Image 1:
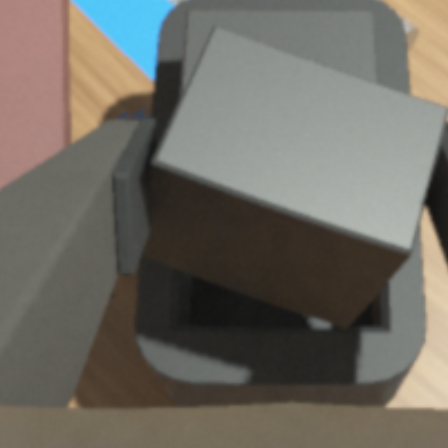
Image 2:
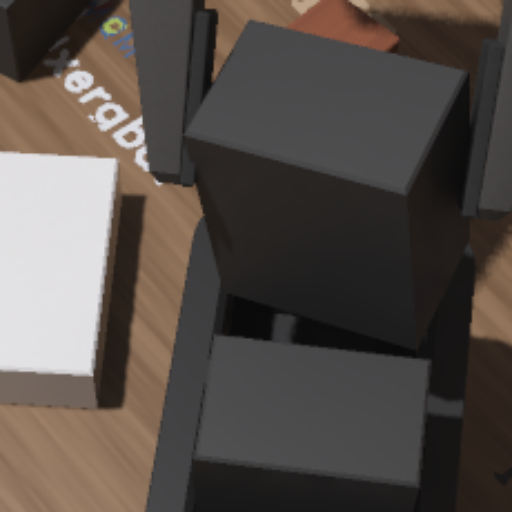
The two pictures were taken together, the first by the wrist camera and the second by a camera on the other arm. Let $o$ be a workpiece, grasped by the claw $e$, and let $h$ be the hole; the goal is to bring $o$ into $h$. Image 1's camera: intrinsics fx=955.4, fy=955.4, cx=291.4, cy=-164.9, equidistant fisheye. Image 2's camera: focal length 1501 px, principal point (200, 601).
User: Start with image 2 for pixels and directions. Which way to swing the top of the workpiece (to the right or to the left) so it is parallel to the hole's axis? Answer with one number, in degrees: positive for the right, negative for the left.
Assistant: 9

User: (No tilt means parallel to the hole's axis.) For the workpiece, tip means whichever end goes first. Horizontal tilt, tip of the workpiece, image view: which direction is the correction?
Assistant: Left

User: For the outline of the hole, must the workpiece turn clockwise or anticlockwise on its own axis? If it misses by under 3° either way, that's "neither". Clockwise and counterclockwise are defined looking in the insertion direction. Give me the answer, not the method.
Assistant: anticlockwise

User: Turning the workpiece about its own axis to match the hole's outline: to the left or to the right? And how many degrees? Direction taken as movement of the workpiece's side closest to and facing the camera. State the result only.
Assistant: right, 18°

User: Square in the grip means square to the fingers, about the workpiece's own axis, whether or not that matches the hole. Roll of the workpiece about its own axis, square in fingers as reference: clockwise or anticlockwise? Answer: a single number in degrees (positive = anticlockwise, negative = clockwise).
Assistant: -18

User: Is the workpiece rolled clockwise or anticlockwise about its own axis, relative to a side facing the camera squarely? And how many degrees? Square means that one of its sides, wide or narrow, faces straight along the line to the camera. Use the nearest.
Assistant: clockwise, 29°

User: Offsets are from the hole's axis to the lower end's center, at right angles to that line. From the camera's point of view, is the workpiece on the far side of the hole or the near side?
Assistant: The near side

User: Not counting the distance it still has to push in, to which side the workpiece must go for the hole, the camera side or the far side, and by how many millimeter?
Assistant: To the far side, 0.9 mm.

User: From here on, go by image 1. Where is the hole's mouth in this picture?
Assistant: (280, 263)

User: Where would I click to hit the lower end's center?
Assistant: (265, 234)

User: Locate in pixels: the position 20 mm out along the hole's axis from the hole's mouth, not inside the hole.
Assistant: (278, 226)

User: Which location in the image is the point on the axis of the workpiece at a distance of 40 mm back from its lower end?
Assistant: (308, 135)

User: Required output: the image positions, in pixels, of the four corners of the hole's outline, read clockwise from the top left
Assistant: (183, 201), (377, 202), (382, 324), (176, 323)

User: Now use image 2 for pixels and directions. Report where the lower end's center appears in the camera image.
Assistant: (345, 267)

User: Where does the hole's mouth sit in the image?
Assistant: (327, 308)

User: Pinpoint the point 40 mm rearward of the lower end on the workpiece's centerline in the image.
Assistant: (324, 101)

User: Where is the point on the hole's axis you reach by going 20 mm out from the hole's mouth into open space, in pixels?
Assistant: (336, 239)

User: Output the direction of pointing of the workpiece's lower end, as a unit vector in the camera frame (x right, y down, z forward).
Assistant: [0.16, 0.40, 0.90]

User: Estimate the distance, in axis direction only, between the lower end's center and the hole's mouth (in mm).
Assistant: 13.6 mm

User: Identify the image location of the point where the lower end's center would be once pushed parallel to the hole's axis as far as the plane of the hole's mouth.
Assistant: (339, 313)

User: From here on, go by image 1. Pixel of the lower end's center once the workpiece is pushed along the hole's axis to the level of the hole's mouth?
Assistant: (267, 258)
